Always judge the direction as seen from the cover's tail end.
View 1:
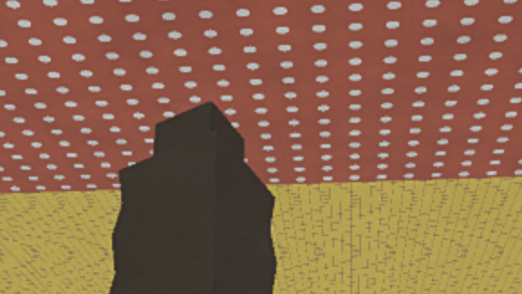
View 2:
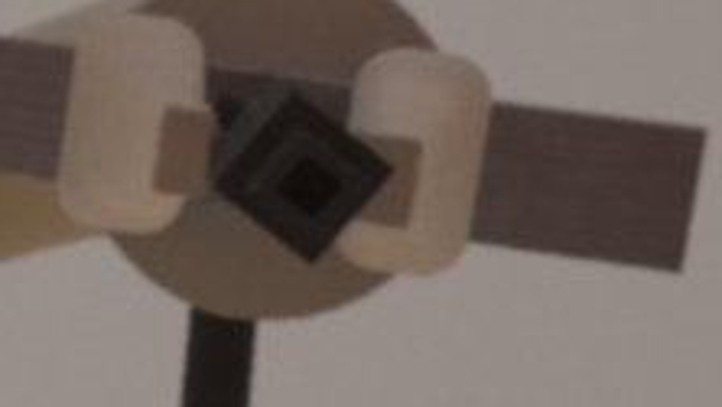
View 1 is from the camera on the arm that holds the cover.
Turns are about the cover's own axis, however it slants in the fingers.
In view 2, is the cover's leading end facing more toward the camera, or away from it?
toward
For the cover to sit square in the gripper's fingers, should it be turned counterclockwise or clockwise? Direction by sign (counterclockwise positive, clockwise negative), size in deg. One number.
-31
